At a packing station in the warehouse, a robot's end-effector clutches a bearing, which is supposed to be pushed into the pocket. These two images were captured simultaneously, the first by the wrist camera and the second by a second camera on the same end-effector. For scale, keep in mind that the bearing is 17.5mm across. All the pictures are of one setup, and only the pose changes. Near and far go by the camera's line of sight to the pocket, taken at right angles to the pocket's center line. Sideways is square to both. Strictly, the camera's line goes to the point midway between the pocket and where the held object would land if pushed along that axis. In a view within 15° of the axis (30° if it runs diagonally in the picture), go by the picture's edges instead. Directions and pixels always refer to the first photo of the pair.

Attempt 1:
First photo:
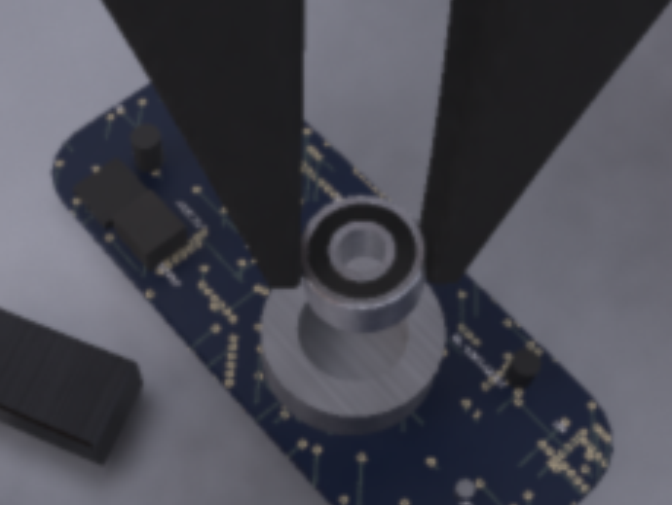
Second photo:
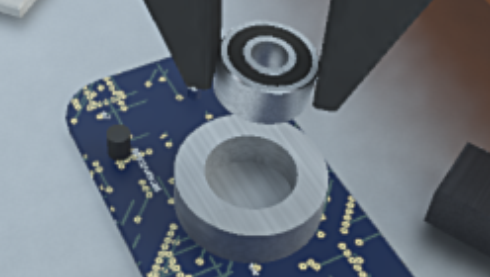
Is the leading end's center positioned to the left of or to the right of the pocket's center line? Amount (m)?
0.0003 m right
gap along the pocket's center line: 0.0219 m

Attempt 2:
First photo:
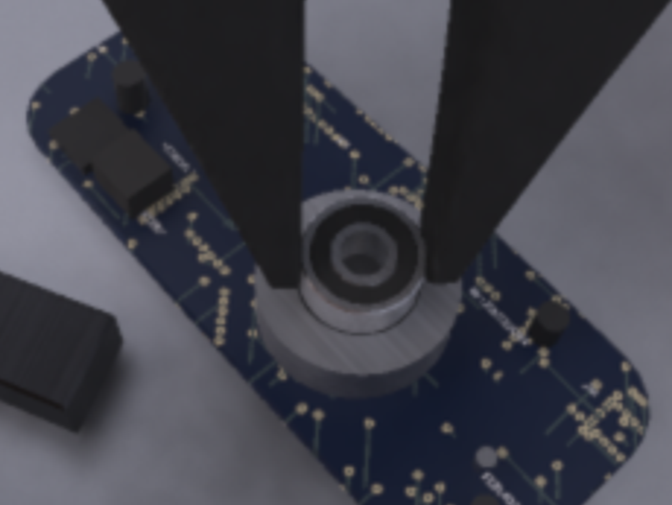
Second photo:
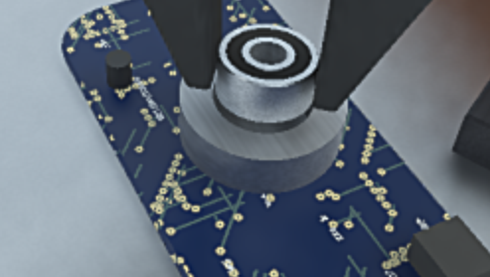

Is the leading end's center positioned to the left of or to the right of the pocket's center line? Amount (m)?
0.0000 m
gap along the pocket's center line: 0.0012 m

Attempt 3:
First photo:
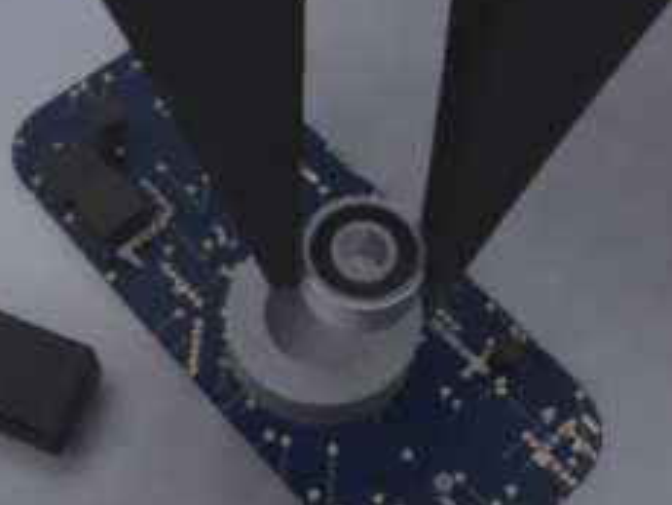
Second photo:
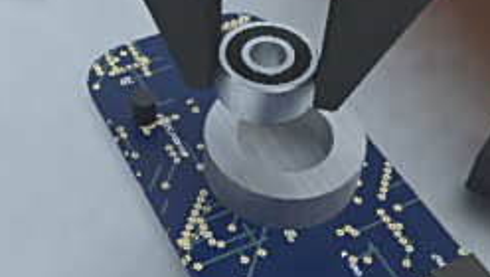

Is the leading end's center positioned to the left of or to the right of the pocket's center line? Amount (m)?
0.0047 m right
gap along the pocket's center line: 0.0113 m

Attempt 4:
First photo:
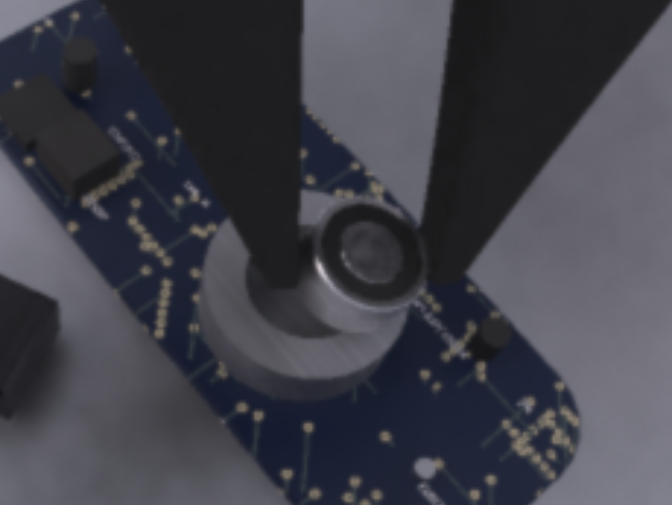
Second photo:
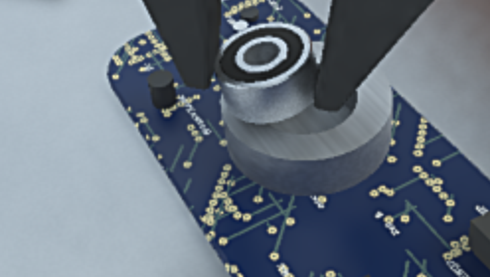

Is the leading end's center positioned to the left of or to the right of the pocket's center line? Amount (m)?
0.0052 m right
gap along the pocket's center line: 0.0016 m

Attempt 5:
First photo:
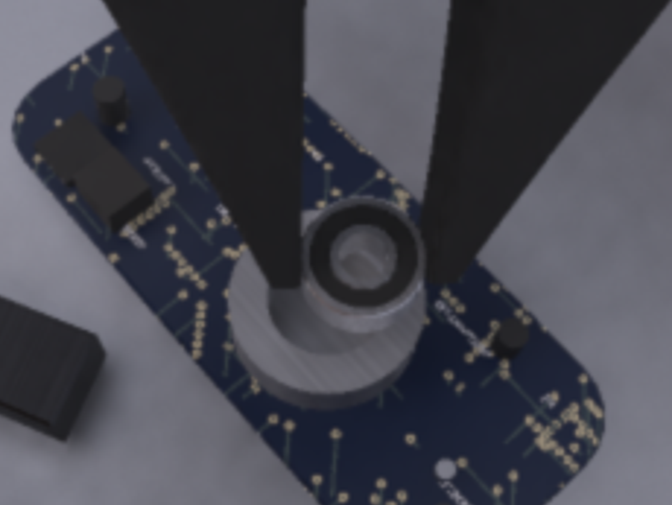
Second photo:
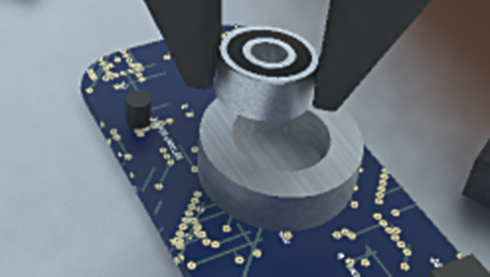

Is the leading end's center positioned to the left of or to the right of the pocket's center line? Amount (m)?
0.0045 m right
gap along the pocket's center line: 0.0097 m
